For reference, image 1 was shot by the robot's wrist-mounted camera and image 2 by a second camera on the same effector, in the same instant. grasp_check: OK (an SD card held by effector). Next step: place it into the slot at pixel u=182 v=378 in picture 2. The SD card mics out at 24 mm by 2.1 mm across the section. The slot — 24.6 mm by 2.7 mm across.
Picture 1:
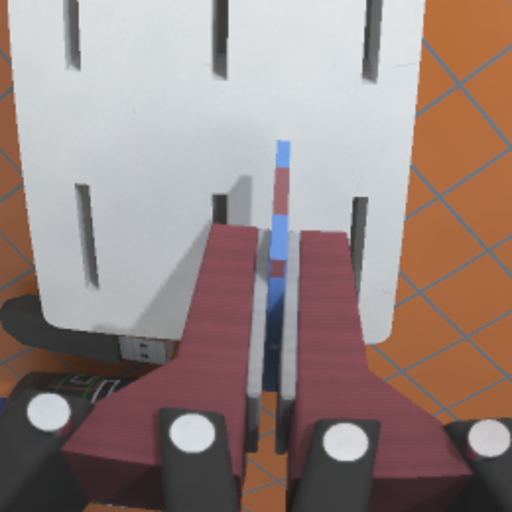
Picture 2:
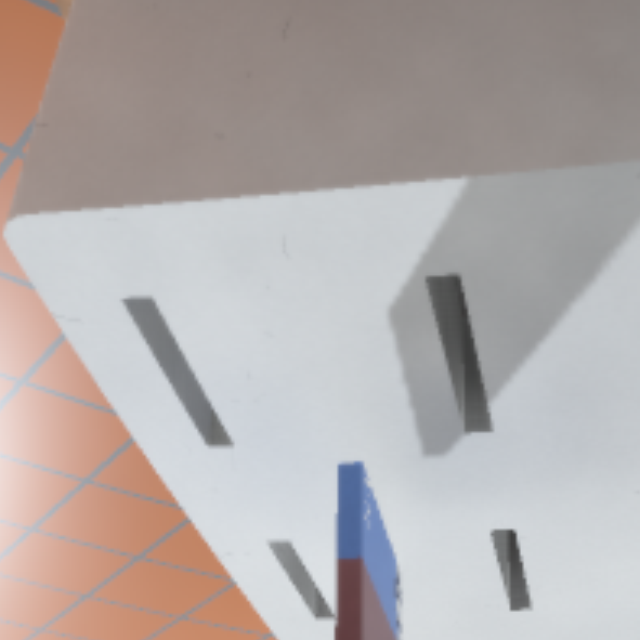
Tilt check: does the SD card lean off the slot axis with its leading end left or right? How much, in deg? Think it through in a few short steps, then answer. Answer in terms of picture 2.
Leading end at [372, 521]
10 mm back along its center line: [372, 622]
If it were straight, that would be at [369, 622]
The difference has a component of 3.1 px right
At about 11.45 px/mm, that's 3.1 / 11.45 = 0.3 mm
Its tail end leans asin(0.3 / 10) = 2° that way, so its leading end points left
So: 2° left

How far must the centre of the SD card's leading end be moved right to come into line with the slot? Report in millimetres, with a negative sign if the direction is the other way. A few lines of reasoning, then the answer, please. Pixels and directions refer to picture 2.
Leading end at [372, 521], slot at [182, 378]
Gap along the axis ≈ 7.1 mm
Pushed straight in, it lands at [374, 454]
Its miss has a component of 197.9 px right
Scale that way ≈ 11.07 px/mm
Offset = 197.9 / 11.07 = 17.9 mm
So: -17.9

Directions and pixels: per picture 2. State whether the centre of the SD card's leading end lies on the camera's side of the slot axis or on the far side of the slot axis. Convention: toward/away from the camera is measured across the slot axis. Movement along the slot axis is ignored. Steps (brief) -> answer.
Picture 2: leading end at [372, 521], slot at [182, 378]
Picture 1: leading end at [279, 203], slot at [356, 252]
Let g be the gap along the axis, d the offset away from picture 2's camera, and s the offset to the right in picture 2
s ≈ 17.9 mm
In picture 2 it looks 10.6 mm out along the axis: 0.86 g + 0.51 d - 0.05 s = 10.6
In picture 1 it looks -10.0 mm out along the axis: 0.59 g - 0.72 d - 0.37 s = -10.0
Solving: g = 7.1 mm, d = 10.5 mm
So: Far side
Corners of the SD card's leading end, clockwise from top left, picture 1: [277, 139], [290, 140], [281, 261], [269, 260]
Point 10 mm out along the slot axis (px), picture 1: [361, 285]
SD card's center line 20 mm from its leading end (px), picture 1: [275, 276]
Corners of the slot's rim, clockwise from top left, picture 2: [121, 298], [152, 296], [234, 445], [207, 446]
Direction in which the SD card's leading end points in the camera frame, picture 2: [-0.03, -0.71, 0.71]
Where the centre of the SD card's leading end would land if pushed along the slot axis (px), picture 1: [279, 182]

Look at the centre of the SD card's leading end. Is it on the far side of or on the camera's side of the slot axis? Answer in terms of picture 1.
Camera's side

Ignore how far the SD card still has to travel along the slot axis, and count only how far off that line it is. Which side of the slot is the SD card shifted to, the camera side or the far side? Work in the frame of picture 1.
The camera side, 16.8 mm.

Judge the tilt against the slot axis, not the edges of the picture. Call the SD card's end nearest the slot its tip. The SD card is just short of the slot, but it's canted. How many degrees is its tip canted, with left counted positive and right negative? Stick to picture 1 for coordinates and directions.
-2°

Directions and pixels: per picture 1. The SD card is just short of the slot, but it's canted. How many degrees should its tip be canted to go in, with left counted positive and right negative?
+2°
